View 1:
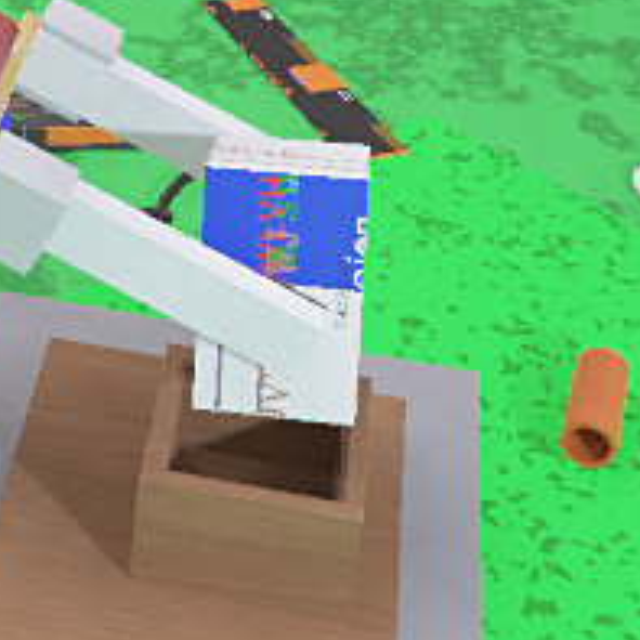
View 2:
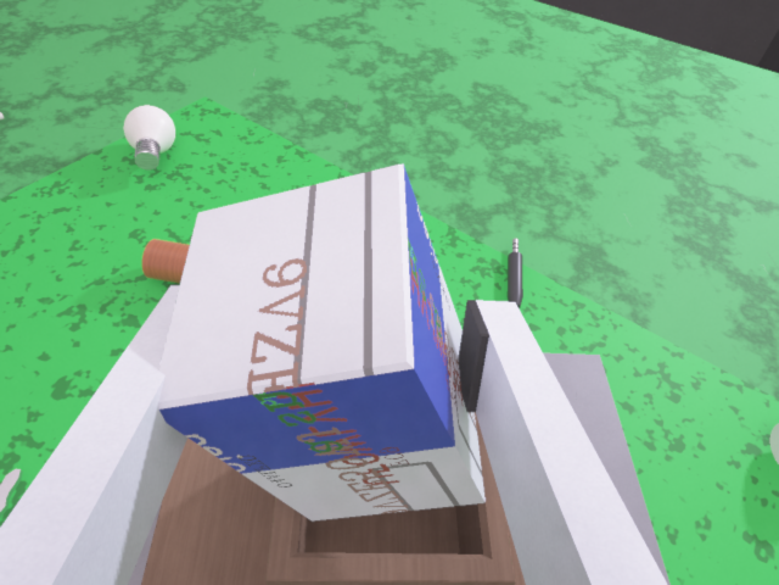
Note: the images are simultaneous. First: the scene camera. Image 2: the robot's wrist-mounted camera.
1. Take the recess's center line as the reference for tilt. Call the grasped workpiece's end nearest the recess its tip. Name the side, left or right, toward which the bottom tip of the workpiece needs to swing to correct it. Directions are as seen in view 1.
left

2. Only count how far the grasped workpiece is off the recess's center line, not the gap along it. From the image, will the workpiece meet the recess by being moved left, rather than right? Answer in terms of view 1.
Yes

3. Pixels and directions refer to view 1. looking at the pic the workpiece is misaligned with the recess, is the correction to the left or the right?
to the left

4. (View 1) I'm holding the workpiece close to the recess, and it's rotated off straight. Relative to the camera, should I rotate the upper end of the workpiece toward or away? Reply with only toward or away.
toward

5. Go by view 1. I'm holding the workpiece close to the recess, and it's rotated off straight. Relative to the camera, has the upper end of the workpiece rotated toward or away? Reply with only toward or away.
away
